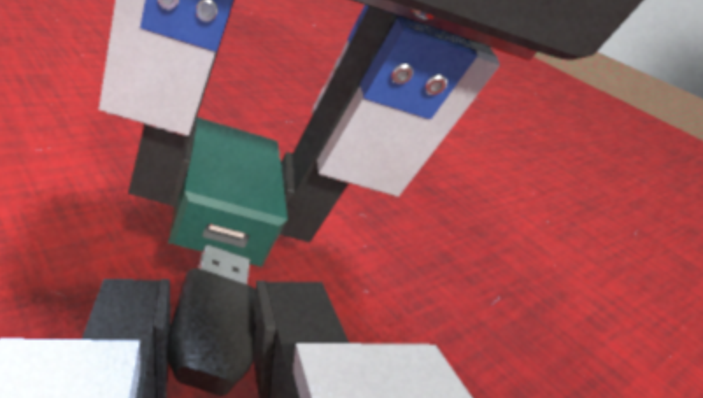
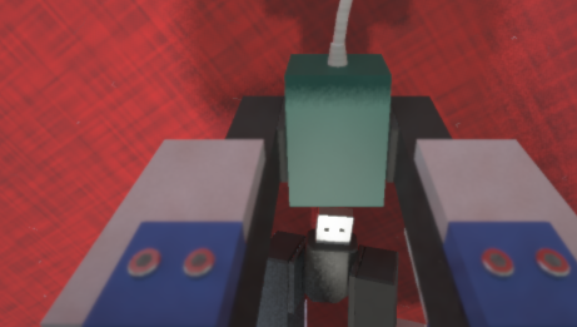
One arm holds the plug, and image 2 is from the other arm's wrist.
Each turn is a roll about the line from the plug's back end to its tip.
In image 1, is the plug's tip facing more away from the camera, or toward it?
Away
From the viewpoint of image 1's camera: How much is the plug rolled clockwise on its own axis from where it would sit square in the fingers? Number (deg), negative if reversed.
+17
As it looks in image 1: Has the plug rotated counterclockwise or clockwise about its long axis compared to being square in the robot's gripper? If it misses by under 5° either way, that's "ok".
Clockwise
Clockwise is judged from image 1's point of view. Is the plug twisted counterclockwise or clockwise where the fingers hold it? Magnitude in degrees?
Clockwise, 17°
